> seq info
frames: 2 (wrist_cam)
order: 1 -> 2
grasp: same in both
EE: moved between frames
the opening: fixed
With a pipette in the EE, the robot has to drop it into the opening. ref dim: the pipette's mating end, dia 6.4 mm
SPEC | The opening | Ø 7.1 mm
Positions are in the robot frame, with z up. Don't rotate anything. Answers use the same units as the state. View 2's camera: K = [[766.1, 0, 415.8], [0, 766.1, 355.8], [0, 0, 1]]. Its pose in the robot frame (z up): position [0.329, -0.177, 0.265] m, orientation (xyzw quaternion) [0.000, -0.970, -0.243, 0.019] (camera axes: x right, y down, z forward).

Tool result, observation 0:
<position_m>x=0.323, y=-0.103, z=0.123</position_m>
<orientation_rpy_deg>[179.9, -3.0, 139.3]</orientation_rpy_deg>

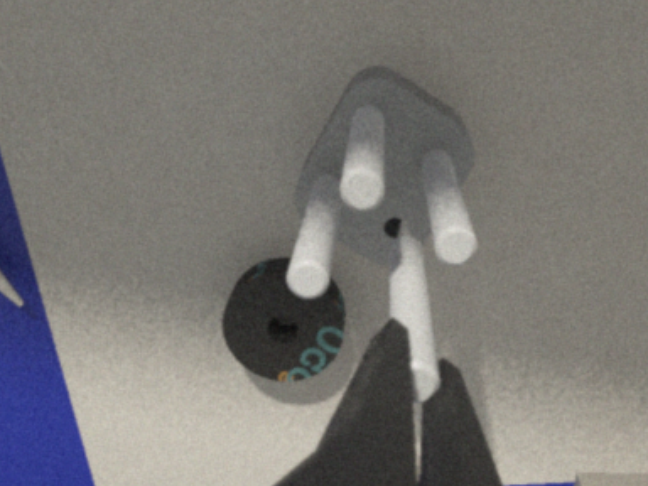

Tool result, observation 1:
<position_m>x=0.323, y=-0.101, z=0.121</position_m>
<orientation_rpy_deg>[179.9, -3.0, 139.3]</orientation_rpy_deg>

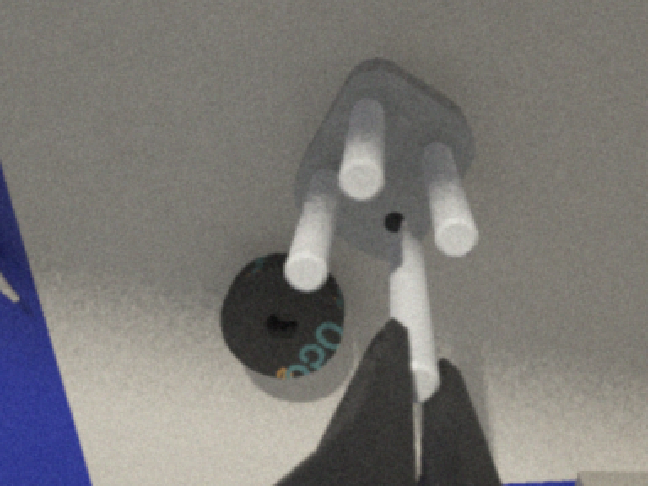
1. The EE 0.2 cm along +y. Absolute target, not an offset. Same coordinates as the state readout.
x=0.323, y=-0.099, z=0.121

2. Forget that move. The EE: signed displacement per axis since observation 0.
x=0.000, y=0.002, z=-0.002
